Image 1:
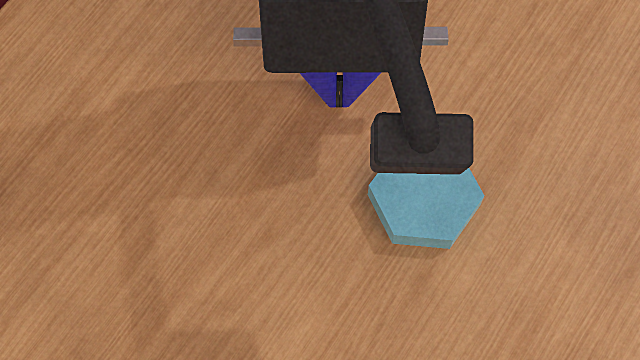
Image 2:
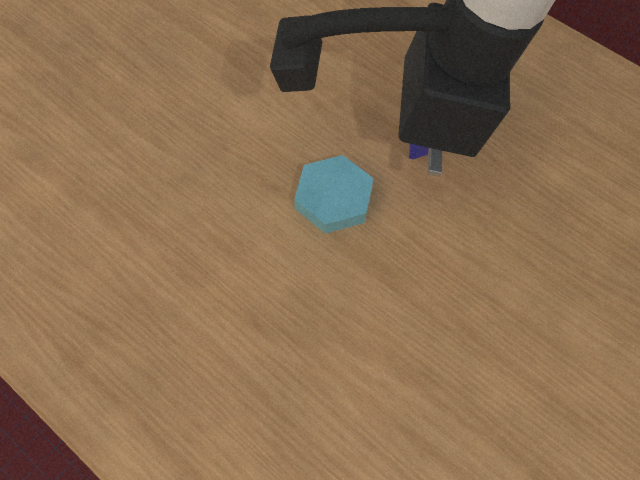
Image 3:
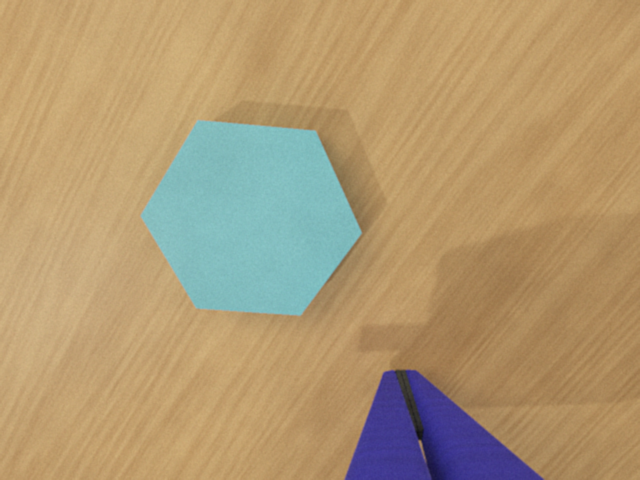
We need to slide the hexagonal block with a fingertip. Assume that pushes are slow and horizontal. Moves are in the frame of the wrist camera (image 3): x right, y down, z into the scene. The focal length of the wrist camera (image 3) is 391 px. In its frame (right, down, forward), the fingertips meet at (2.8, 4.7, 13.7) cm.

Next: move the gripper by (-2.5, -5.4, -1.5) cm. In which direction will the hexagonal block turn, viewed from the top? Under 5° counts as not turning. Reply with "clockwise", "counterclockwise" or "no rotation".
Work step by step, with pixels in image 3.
The push goes from (399, 374) to (328, 218).
In image 3, it goes mostly up.
The center of mass is at (255, 219).
The push's line passes right of the center of mass.
Pushing up, right of the center of mass, turns it counterclockwise.
Answer: counterclockwise
